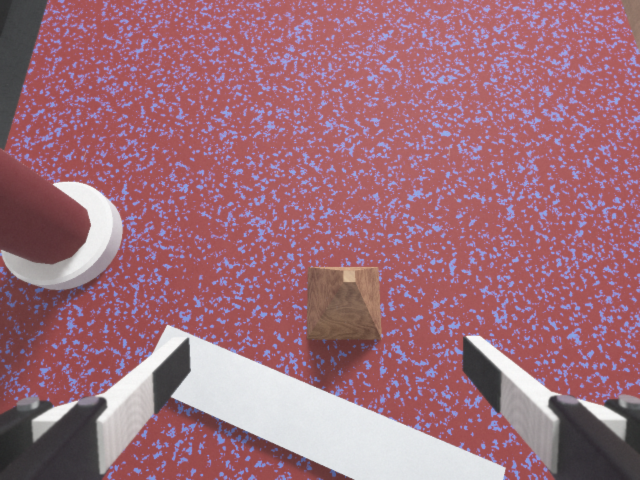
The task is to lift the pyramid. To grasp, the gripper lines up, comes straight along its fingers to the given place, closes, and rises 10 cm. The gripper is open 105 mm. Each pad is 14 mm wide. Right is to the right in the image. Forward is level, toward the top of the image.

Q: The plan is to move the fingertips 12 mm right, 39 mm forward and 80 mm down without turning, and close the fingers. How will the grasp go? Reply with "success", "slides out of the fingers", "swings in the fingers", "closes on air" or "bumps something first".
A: closes on air

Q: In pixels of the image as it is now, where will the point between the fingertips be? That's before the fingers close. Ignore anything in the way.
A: [344, 295]
